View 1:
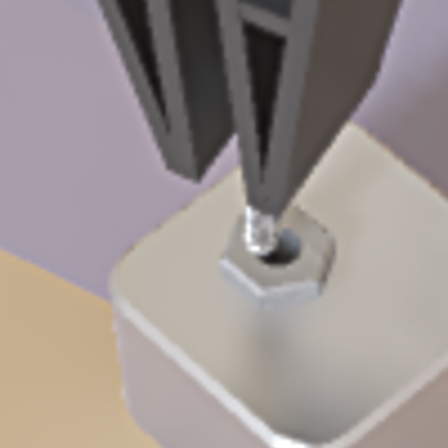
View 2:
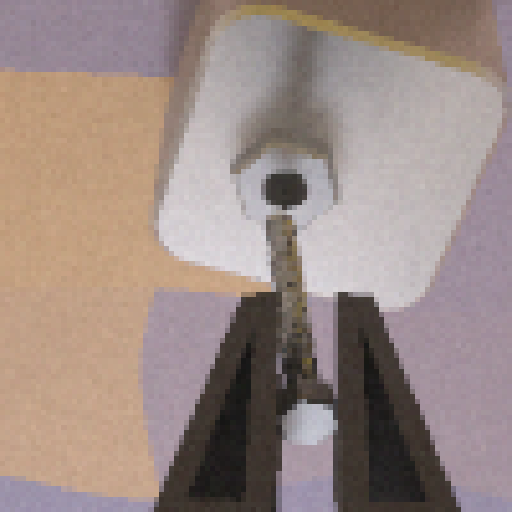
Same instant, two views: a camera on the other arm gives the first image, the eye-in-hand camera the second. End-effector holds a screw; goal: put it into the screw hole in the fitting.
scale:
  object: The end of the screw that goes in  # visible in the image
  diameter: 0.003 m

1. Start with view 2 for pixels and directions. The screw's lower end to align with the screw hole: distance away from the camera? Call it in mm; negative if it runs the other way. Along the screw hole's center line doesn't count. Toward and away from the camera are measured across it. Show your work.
View 2: tip at (279, 224), screw hole at (285, 189)
View 1: tip at (261, 239), screw hole at (278, 246)
Let g be the gap along the axis, d the offset away from view 2's camera, and s the offset to the right in view 2
s ≈ -0.5 mm
In view 2 it looks 3.2 mm out along the axis: 0.56 g + 0.83 d = 3.2
In view 1 it looks 0.7 mm out along the axis: 0.58 g - 0.68 d - 0.45 s = 0.7
Solving: g = 3.0 mm, d = 1.8 mm
So: -1.8

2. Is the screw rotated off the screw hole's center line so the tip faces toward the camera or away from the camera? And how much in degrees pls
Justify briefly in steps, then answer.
Tip at (279, 224)
20 mm back along its center line: (300, 368)
If it were straight, that would be at (275, 367)
The difference has a component of 1.1 px away from the camera
At about 9.59 px/mm, that's 1.1 / 9.59 = 0.1 mm
Its rear end leans asin(0.1 / 20) = 0° that way
So: 0°
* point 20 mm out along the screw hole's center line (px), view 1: (270, 104)
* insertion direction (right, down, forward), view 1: [-0.03, 0.55, 0.83]
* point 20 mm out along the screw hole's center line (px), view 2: (282, 326)
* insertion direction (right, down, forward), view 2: [0.00, -0.56, 0.83]
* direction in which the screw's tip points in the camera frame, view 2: [-0.10, -0.57, 0.82]
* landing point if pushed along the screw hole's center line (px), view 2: (279, 206)
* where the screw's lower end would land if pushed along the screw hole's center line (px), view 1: (262, 259)

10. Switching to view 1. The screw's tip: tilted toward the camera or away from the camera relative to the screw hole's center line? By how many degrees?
Can't tell exactly from this view: somewhere between 11° toward and 23° away. I'd look again from closer, or from another side.
